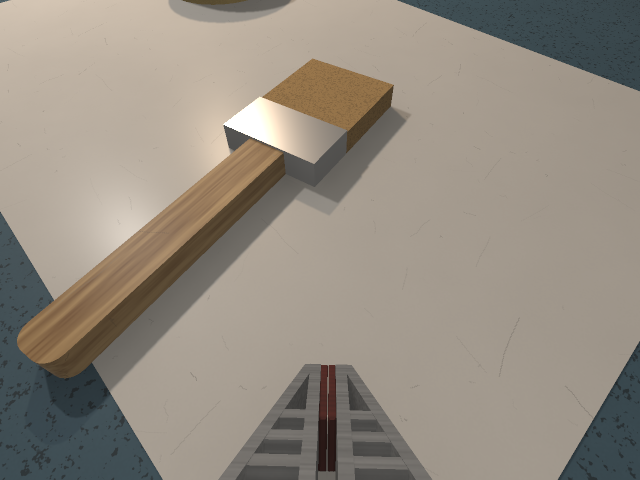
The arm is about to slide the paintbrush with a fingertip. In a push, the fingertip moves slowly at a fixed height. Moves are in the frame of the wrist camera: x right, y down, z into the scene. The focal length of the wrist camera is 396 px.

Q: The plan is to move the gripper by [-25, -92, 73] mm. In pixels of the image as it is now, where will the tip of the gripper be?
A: [269, 129]

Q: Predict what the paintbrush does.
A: It slides along with almost no turn.
